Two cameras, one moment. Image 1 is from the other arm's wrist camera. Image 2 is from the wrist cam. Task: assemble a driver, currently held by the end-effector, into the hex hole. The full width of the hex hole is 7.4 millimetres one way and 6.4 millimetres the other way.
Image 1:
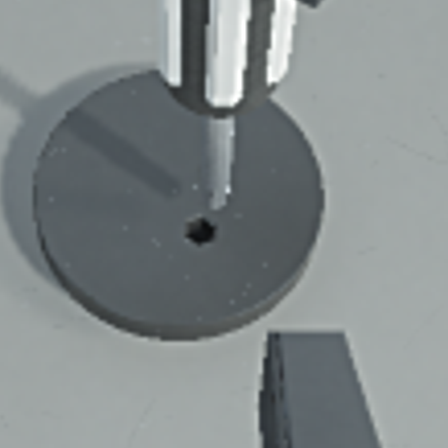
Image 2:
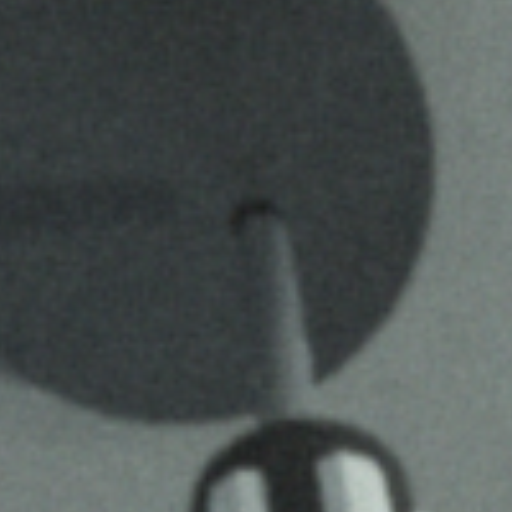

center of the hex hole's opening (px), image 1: (200, 229)
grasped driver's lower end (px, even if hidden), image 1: (213, 198)
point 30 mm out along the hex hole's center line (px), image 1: (207, 168)
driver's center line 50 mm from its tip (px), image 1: (220, 84)
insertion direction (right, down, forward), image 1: [0.01, 0.35, 0.94]
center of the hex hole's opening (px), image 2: (254, 229)
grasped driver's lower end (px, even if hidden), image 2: (260, 234)
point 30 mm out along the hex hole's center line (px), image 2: (275, 344)
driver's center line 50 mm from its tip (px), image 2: (295, 473)
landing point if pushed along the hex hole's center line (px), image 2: (254, 199)
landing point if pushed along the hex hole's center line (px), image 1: (211, 218)
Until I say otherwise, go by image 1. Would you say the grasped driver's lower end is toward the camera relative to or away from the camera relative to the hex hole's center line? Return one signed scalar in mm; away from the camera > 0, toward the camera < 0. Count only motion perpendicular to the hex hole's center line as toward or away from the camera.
3
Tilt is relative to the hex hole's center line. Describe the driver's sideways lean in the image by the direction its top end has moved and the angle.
Left, 2.0°
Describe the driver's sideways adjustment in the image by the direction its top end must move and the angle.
Right, 2.0°
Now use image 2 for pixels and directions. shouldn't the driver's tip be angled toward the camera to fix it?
no
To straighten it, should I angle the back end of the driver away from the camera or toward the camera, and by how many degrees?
Toward the camera, 2.0 degrees
